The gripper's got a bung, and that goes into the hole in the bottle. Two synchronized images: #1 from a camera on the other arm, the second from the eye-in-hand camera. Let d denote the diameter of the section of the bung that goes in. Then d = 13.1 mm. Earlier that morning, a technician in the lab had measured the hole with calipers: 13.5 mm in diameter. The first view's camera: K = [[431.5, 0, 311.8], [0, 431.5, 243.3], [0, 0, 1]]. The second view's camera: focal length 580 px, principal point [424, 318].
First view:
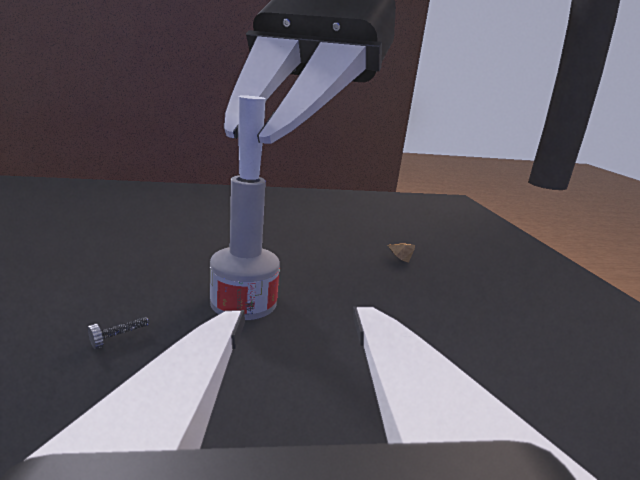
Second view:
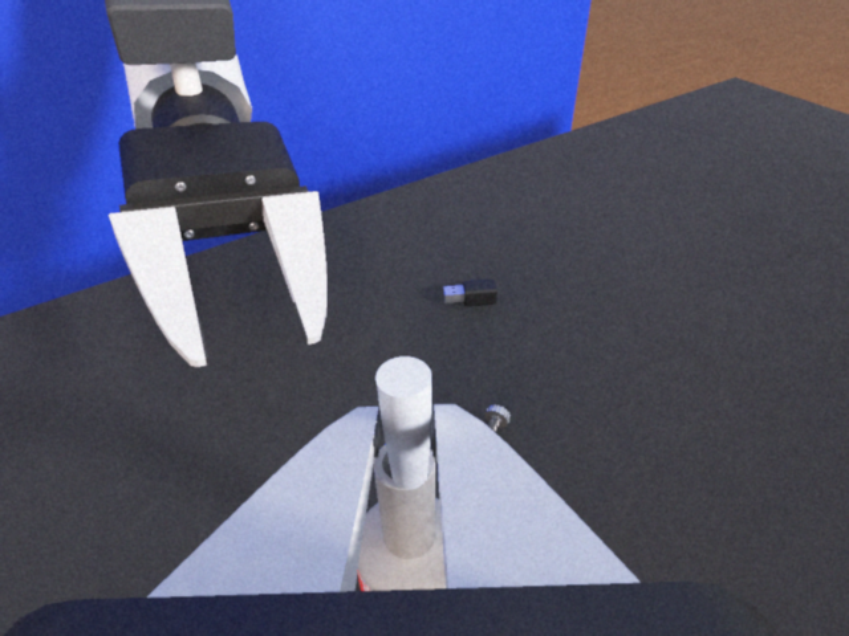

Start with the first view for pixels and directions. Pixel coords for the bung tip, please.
[249, 177]

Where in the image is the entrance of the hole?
[248, 179]

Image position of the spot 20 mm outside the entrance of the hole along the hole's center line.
[249, 143]

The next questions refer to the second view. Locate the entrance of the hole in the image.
[404, 462]

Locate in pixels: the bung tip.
[409, 473]

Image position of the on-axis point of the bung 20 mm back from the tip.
[407, 432]

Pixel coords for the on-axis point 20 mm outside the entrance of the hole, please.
[401, 421]

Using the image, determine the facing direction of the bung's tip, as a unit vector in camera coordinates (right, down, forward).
[0.02, 0.75, 0.66]

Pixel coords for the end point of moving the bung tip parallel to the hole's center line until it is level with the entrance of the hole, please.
[409, 474]

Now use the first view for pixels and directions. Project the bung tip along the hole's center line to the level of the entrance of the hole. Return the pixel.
[249, 177]

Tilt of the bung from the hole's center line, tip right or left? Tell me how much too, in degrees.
0 degrees

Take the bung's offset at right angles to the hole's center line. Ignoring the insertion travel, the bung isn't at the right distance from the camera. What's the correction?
Bring it closer to the camera.

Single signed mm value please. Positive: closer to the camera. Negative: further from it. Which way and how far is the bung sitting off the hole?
-4.5

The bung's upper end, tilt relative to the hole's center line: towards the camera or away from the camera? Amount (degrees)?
0 degrees

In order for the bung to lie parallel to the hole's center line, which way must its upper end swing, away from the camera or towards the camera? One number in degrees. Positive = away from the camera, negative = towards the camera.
0

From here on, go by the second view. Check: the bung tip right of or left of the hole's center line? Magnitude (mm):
1.5 mm right

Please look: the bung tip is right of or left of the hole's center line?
right
